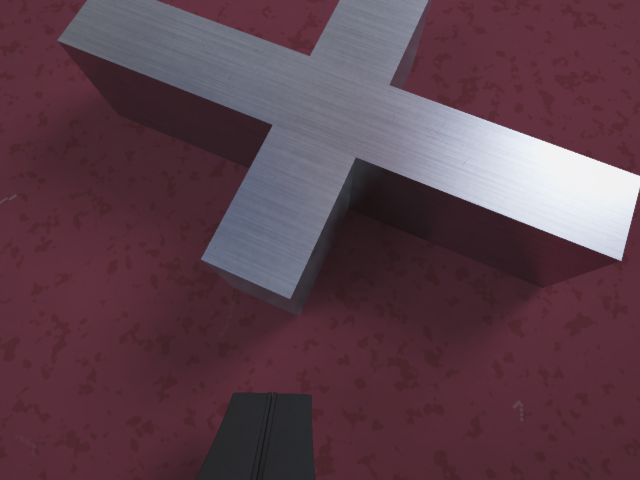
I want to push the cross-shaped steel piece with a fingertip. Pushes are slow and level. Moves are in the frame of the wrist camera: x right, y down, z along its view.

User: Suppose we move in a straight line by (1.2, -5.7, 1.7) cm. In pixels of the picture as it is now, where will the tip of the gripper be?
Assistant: (332, 135)

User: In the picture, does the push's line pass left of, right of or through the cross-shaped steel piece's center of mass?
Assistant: Through it

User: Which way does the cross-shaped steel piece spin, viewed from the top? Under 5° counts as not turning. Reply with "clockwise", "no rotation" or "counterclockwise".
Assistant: no rotation
